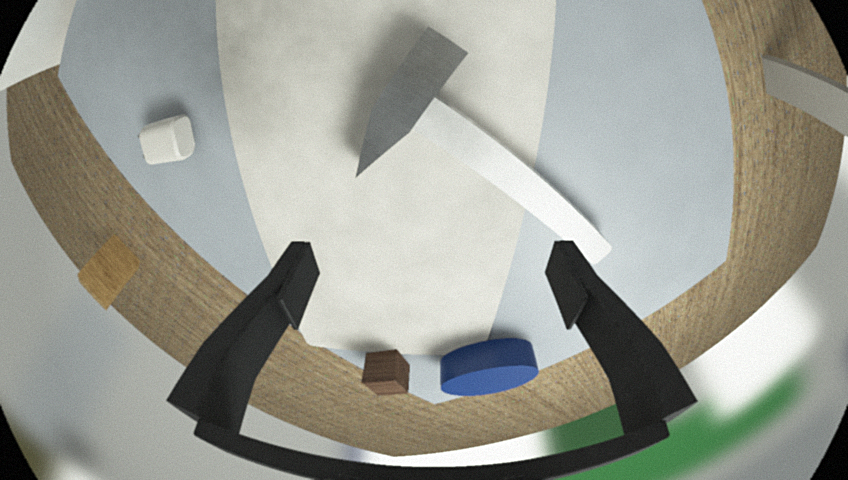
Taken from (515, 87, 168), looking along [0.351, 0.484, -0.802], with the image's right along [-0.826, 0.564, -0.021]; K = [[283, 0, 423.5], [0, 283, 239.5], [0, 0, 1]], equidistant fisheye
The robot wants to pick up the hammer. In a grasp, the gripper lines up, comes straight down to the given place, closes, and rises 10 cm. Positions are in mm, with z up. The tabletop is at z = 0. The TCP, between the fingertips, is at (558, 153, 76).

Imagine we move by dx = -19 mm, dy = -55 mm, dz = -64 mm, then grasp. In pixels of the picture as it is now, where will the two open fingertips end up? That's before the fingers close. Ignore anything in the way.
(312, 108) and (501, 101)

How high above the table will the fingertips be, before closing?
11 mm

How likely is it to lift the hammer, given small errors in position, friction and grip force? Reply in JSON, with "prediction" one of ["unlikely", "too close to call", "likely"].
{"prediction": "likely"}

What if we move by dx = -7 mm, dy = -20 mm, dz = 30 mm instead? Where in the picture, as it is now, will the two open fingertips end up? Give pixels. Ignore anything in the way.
(263, 268) and (576, 268)

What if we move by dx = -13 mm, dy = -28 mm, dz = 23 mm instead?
(263, 231) and (578, 229)

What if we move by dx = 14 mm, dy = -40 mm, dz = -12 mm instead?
(251, 199) and (479, 191)

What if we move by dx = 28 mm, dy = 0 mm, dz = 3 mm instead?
(281, 283) and (495, 286)

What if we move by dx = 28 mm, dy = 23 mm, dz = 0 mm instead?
(314, 305) and (512, 307)

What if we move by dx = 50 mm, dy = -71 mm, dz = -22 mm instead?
(196, 187) and (368, 170)

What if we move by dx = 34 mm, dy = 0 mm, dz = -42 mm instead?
(302, 236) and (473, 235)

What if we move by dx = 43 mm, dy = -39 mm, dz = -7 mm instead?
(223, 234) and (421, 231)
